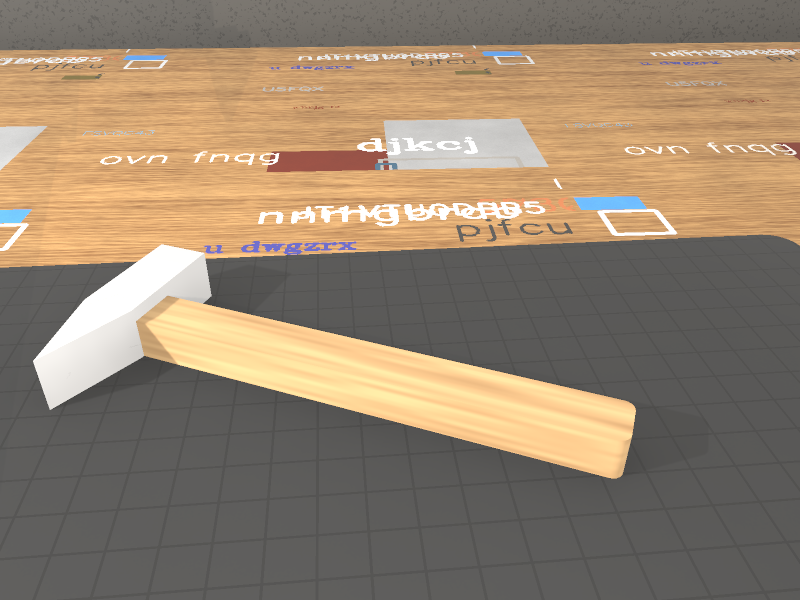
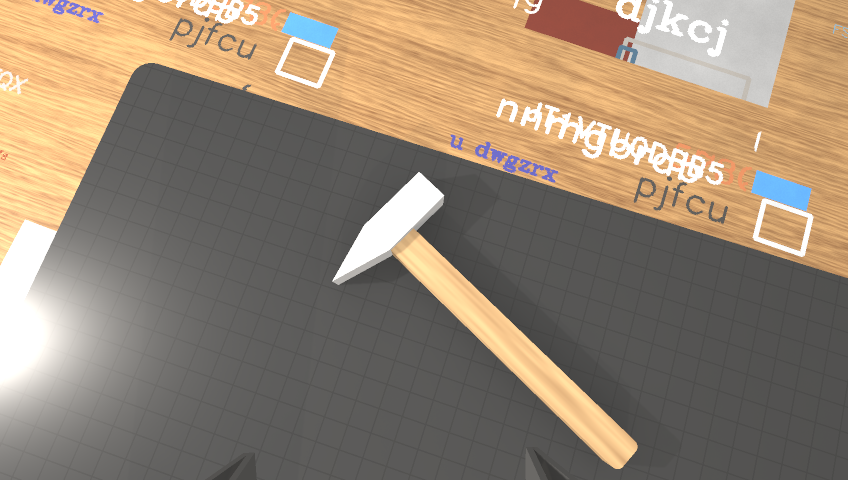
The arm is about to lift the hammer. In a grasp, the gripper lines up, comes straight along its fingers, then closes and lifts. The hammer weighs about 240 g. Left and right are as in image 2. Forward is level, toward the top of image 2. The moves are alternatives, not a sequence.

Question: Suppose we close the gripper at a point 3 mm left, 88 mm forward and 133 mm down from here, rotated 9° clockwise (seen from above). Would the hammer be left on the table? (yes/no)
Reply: yes

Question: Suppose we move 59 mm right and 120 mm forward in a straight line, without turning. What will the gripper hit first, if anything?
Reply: Nothing

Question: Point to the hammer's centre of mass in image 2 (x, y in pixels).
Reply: [407, 240]

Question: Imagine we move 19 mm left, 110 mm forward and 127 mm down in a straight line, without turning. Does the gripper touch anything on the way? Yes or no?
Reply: No
